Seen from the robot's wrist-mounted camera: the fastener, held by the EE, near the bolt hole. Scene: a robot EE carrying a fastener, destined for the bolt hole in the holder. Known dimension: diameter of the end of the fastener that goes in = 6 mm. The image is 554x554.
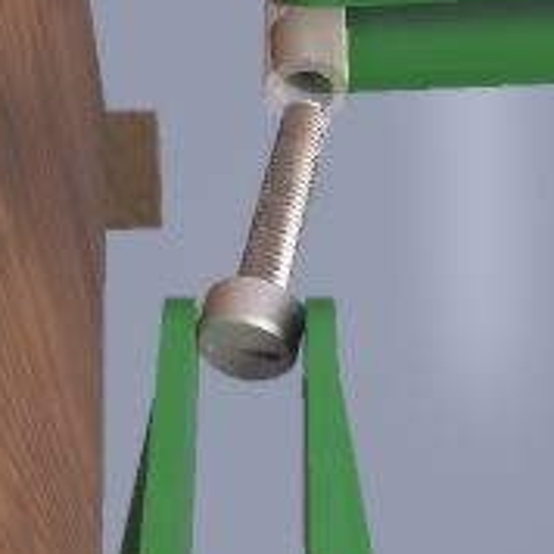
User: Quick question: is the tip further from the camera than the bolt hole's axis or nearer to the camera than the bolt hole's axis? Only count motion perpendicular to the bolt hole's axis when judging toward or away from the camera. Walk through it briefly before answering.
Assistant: Tip at (306, 115), bolt hole at (306, 92)
Gap along the axis ≈ 6.4 mm
Pushed straight in, it lands at (305, 80)
Its miss has a component of 11.2 px nearer to the camera
Scale that way ≈ 5.69 px/mm
Offset = 11.2 / 5.69 = 2.0 mm
So: Nearer
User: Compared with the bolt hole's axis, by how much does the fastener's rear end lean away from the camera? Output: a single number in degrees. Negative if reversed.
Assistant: -2
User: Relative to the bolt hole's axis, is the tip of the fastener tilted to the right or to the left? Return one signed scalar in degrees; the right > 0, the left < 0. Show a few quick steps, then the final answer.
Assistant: Tip at (306, 115)
30 mm back along its center line: (259, 294)
If it were straight, that would be at (309, 303)
The difference has a component of 50.0 px to the left
At about 8.95 px/mm, that's 50.0 / 8.95 = 5.6 mm
Its rear end leans asin(5.6 / 30) = 11° that way, so its tip points to the right
So: 11
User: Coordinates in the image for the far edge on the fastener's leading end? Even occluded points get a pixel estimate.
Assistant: (306, 132)
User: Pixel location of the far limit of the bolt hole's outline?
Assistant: (306, 112)
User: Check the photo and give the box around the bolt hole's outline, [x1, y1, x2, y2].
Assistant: [278, 71, 333, 112]
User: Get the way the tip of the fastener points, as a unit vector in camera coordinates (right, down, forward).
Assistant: [0.19, -0.73, 0.66]
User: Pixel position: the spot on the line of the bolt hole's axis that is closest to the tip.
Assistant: (306, 126)
